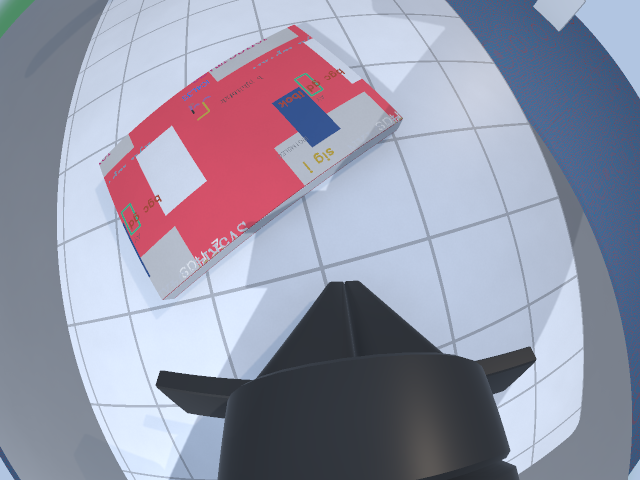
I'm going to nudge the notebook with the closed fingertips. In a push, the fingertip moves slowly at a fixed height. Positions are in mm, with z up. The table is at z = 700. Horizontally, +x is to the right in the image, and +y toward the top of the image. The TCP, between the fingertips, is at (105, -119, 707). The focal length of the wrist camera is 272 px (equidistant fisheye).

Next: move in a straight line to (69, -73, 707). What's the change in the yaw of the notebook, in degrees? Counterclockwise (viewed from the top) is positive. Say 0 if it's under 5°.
0

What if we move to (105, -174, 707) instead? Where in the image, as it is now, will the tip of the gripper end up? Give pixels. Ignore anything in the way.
(342, 408)

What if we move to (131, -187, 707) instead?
(399, 427)
